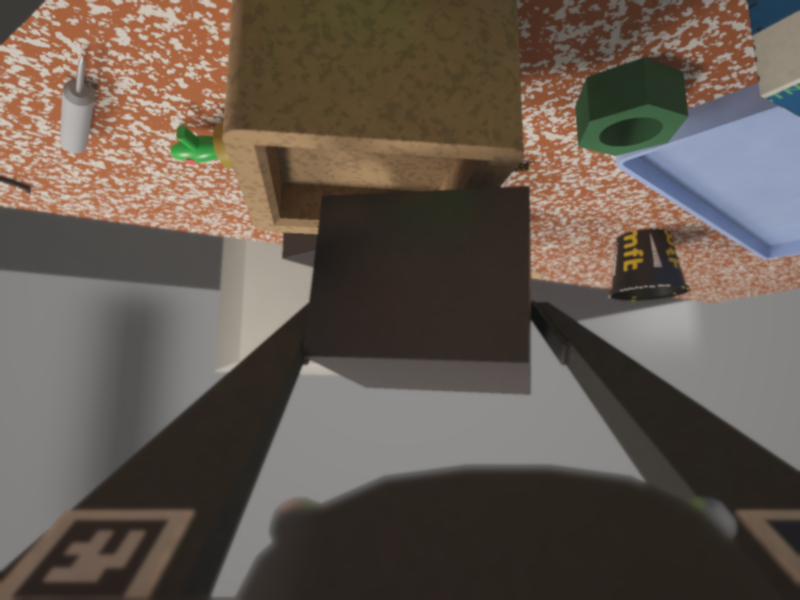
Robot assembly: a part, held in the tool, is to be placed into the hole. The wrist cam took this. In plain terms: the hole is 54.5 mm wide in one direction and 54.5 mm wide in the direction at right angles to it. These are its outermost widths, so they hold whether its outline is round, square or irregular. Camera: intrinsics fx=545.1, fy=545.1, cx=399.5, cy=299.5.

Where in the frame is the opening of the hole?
[367, 198]
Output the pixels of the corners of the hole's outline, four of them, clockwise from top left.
[263, 149], [484, 163], [438, 231], [279, 224]
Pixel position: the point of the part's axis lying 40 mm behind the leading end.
[430, 367]
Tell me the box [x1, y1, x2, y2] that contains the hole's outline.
[263, 149, 484, 231]
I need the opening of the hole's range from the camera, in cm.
16.3 cm
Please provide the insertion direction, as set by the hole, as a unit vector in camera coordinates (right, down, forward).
[0.00, -0.98, 0.19]
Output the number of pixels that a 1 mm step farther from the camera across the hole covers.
1.3
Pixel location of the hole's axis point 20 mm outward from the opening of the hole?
[366, 263]
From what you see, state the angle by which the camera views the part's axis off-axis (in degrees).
66 degrees
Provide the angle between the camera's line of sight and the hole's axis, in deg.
68 degrees
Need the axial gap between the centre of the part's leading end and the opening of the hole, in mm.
9.7 mm
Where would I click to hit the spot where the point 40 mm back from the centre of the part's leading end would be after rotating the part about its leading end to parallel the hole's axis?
[440, 368]
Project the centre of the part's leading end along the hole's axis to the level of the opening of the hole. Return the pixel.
[438, 202]
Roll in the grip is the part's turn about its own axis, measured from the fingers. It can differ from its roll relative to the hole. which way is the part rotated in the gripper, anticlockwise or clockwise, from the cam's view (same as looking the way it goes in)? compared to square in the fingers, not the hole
anticlockwise
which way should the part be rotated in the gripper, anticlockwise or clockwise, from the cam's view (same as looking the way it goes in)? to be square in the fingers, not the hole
clockwise
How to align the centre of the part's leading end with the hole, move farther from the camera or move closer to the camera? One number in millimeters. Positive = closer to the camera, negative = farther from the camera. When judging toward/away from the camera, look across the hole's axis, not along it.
3.7
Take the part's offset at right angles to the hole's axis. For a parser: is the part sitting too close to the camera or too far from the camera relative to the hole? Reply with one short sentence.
It is too far from the camera.
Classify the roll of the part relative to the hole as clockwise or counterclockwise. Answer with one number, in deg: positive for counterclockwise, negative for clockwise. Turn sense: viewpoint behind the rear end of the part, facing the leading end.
22
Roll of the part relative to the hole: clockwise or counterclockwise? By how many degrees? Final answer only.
counterclockwise, 22 degrees
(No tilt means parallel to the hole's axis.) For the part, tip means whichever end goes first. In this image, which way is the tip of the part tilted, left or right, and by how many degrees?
Right, 4 degrees
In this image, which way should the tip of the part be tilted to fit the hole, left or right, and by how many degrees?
Left, 4 degrees
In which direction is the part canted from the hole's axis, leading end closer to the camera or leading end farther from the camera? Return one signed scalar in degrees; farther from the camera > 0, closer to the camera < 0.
5
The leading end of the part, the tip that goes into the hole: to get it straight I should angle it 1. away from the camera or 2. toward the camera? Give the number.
2
